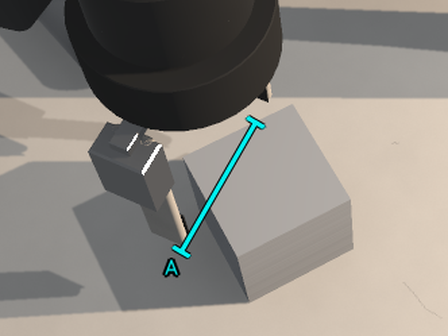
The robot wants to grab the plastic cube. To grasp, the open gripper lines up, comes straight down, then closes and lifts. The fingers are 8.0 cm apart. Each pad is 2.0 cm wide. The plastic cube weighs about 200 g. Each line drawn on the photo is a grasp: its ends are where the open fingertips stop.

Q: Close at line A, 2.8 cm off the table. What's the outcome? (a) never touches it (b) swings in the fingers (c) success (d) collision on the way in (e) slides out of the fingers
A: e
